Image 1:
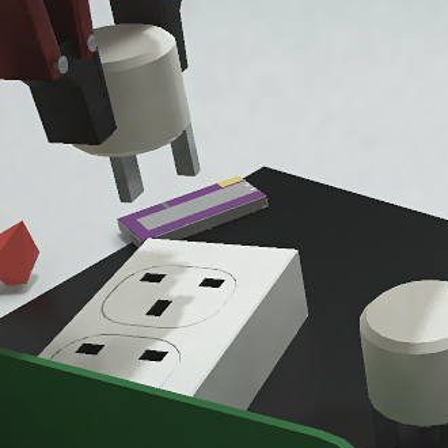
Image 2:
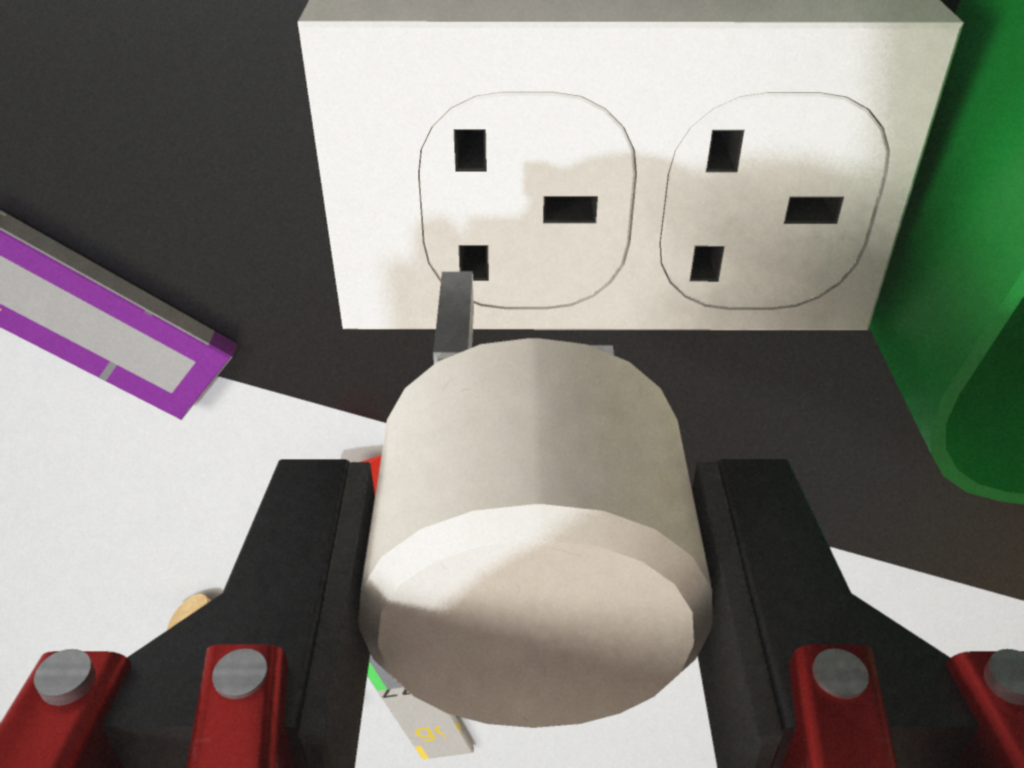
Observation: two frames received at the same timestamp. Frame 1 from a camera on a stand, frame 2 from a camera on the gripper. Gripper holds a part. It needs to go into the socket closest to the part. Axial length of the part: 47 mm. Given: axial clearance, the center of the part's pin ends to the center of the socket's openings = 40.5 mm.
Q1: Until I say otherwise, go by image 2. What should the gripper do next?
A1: It's lined up and straight, so slide it straight in.
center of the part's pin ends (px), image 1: (144, 186)
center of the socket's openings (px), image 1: (169, 295)
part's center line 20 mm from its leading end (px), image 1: (130, 127)
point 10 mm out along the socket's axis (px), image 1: (163, 269)
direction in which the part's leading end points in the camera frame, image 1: [0.08, 0.85, 0.52]
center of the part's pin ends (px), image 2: (529, 354)
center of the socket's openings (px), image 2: (526, 209)
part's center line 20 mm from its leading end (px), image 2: (531, 455)
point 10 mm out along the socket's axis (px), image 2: (527, 240)
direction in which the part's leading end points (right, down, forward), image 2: [0.00, -0.64, 0.76]
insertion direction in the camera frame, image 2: [0.00, -0.64, 0.76]
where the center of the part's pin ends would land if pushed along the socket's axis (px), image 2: (526, 209)
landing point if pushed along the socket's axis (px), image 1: (169, 295)
